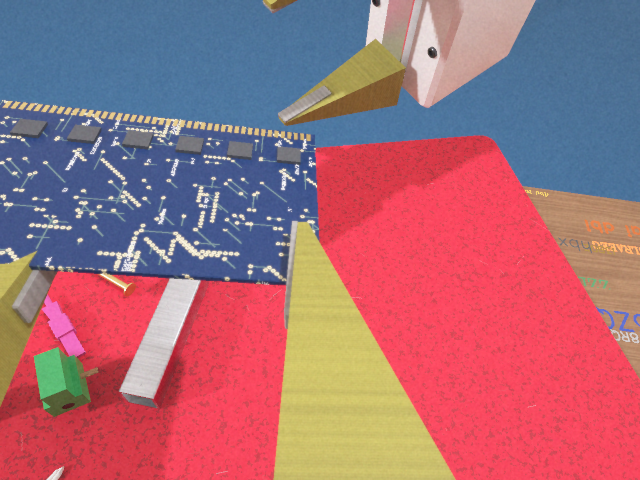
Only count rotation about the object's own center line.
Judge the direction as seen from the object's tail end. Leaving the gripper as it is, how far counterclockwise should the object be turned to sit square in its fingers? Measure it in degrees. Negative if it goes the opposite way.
7

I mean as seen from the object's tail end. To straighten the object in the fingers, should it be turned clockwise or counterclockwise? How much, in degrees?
7° counterclockwise

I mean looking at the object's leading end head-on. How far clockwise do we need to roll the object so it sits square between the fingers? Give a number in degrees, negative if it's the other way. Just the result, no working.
7

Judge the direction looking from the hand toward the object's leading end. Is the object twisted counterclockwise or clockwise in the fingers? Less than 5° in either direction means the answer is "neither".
Clockwise
